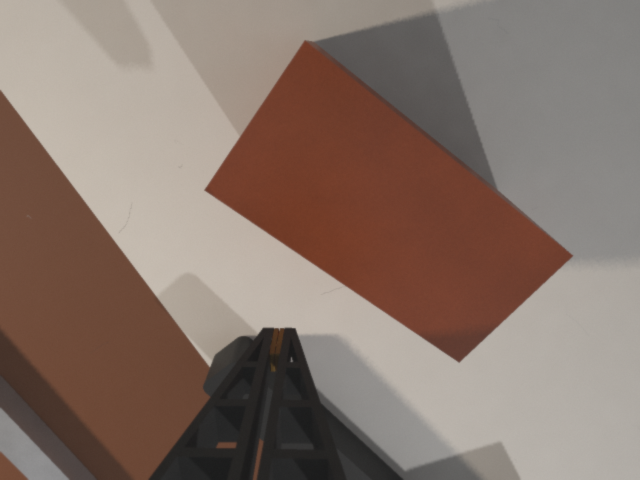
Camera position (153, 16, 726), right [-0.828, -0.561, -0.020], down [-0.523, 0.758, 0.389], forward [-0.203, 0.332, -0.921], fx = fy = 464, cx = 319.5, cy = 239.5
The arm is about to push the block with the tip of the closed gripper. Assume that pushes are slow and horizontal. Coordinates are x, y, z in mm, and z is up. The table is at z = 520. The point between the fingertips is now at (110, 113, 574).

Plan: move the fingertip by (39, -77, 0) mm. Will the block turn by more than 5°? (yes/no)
yes
